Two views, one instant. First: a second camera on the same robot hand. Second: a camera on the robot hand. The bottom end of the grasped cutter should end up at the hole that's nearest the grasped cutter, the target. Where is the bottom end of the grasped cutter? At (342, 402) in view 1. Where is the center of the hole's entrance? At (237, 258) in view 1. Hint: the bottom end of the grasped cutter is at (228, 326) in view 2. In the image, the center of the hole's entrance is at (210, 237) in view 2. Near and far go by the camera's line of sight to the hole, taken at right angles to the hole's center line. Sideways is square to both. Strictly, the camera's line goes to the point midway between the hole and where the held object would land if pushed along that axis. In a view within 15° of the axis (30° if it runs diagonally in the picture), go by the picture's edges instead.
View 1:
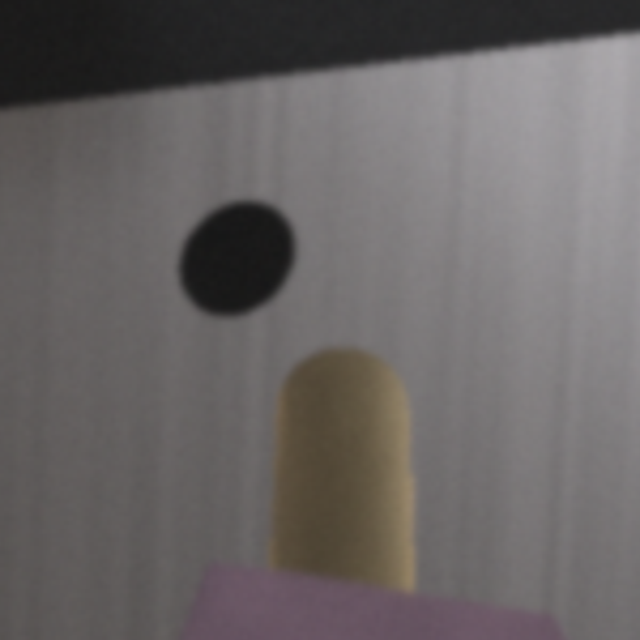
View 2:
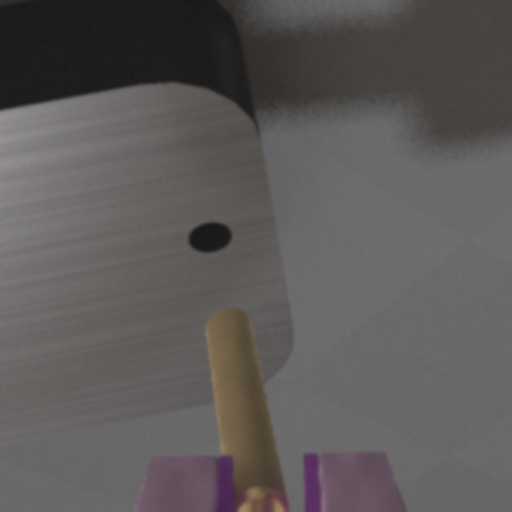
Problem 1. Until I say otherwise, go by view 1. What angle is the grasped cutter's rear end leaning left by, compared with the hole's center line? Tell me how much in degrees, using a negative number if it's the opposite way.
17

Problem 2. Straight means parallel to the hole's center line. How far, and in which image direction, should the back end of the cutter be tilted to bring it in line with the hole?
17° to the right

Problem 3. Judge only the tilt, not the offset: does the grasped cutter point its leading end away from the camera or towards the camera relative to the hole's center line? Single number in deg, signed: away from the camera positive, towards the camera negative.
14

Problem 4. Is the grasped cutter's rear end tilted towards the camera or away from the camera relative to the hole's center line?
Towards

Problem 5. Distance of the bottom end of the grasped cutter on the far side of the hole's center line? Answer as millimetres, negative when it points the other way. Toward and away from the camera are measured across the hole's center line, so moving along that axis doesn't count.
-1

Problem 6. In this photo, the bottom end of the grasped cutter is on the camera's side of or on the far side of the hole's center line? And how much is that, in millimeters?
Camera's side, 1 mm
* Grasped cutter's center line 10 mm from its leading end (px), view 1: (341, 550)
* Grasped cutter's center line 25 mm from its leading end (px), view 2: (255, 488)
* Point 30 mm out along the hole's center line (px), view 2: (243, 489)
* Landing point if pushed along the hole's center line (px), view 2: (216, 234)
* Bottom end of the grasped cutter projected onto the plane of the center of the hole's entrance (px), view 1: (229, 243)
